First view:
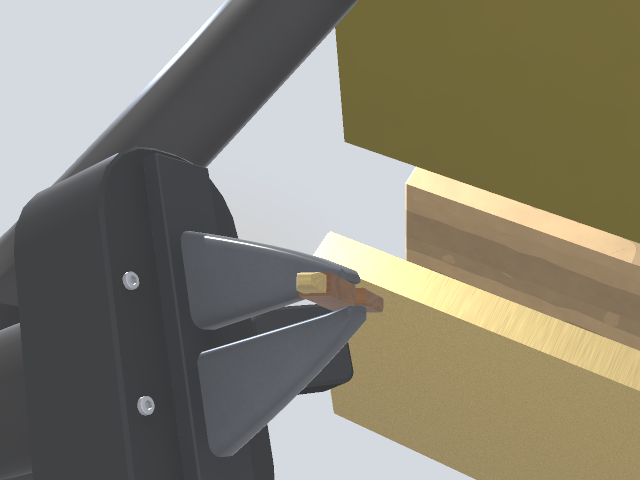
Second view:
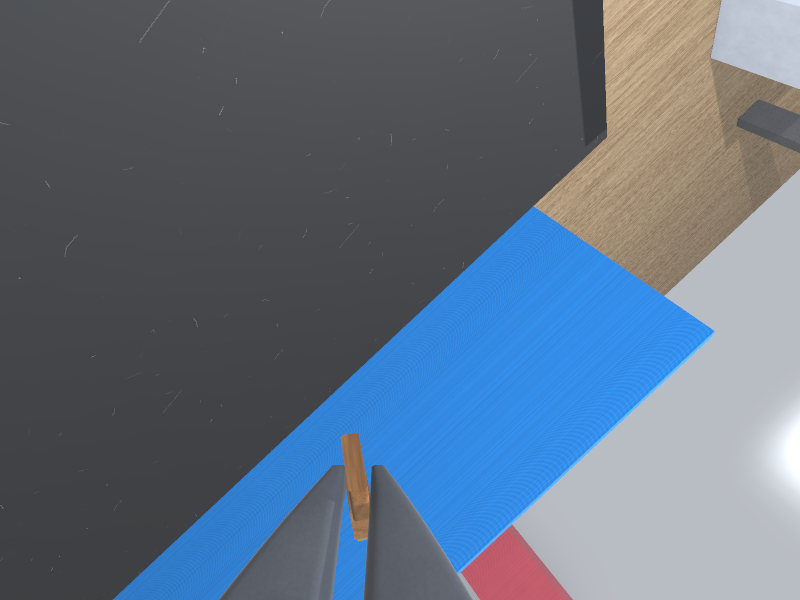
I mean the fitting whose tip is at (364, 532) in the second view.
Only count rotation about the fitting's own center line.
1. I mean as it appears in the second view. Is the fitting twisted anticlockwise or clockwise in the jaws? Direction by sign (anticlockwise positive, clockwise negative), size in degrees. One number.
12

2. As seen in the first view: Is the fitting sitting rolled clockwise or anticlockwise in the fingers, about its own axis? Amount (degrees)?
12° clockwise
